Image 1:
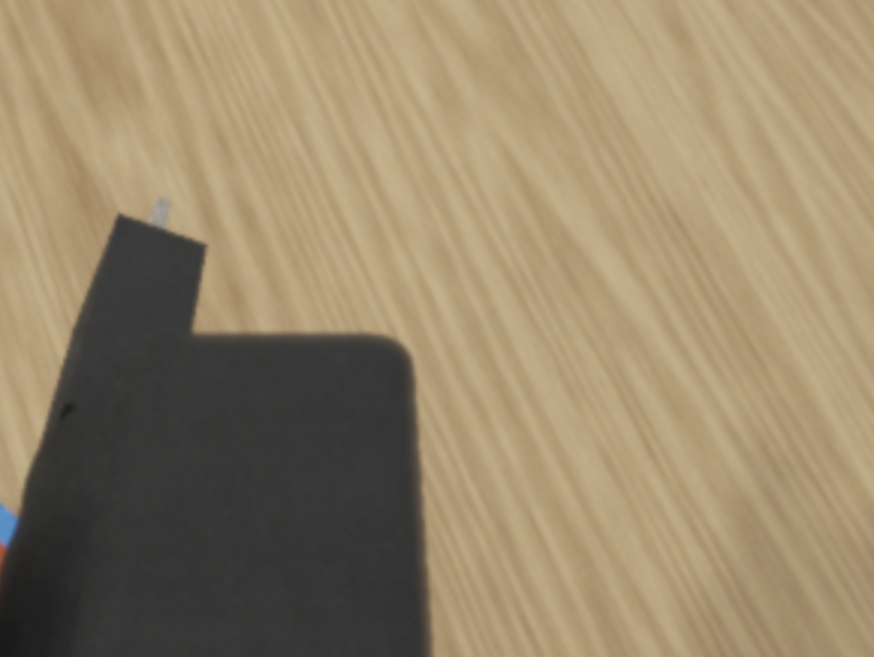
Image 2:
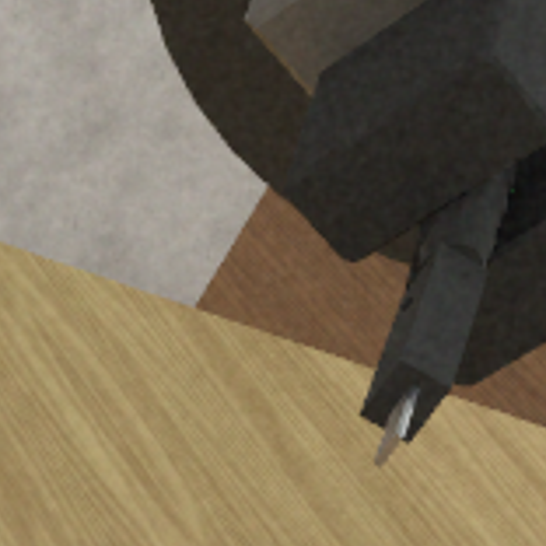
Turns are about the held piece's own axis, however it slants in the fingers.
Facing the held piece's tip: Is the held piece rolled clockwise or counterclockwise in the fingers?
counterclockwise
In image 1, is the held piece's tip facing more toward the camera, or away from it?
away
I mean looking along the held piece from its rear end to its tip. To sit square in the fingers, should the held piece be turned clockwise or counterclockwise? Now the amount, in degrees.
counterclockwise, 22 degrees
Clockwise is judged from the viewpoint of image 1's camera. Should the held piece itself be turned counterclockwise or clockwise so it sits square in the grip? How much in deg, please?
counterclockwise, 22 degrees
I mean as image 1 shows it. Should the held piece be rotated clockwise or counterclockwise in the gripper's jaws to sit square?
counterclockwise
